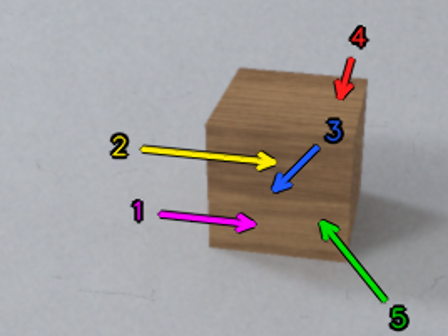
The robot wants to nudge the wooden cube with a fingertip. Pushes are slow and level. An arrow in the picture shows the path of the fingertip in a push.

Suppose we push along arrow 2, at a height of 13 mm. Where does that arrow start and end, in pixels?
From [143, 149] to [273, 162]

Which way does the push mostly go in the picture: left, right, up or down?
right

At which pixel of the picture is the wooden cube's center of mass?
[290, 160]

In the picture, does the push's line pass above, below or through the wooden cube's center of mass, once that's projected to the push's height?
Above it

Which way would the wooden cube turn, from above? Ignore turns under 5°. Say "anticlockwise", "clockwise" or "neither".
clockwise
